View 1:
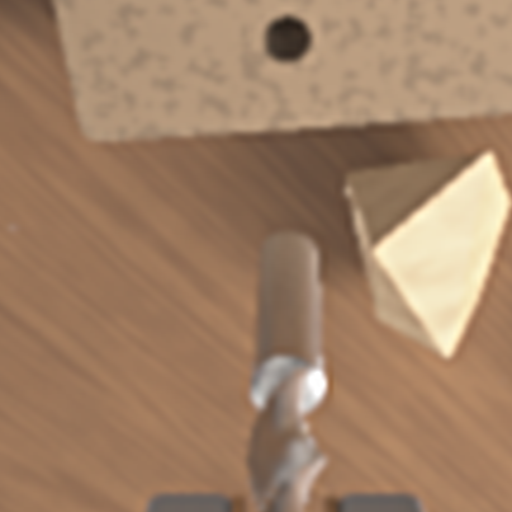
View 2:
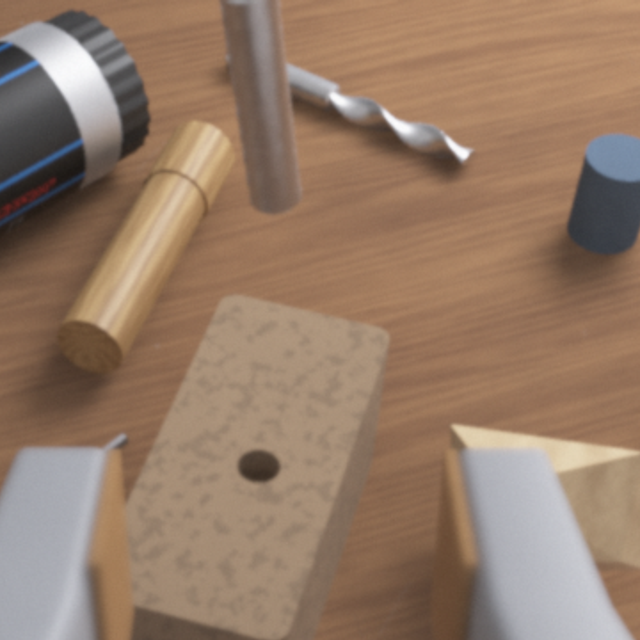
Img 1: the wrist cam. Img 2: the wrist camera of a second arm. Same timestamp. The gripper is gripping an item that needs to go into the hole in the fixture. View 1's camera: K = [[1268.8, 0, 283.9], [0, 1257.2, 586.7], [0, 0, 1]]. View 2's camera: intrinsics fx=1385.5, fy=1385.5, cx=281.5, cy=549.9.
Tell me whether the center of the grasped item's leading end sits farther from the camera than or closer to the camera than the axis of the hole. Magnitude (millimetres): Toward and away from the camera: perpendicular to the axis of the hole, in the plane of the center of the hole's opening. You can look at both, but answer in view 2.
closer, 0.5 mm

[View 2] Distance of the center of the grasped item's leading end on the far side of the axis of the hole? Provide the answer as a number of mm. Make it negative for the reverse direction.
-0.5

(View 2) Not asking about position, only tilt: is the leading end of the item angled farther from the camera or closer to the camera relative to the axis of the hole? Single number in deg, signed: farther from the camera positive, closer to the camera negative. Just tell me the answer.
-3

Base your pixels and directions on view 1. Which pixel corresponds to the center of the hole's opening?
[287, 39]

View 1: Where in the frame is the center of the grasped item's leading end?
[288, 257]

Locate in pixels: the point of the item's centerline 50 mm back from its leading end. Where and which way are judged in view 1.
[286, 412]

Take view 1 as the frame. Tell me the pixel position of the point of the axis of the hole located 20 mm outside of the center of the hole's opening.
[287, 85]

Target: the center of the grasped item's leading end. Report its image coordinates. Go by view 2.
[276, 202]

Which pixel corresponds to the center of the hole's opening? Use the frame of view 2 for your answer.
[258, 466]

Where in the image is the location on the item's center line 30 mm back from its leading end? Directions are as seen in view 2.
[257, 60]

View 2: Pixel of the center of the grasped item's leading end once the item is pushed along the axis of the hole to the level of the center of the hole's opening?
[263, 467]

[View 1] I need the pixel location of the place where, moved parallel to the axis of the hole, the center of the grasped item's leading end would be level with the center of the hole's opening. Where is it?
[287, 45]
